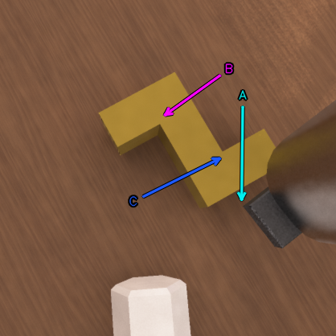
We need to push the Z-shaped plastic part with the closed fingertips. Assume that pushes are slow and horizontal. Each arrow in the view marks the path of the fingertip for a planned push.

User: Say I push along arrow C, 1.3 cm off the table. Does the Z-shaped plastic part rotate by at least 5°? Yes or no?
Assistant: Yes
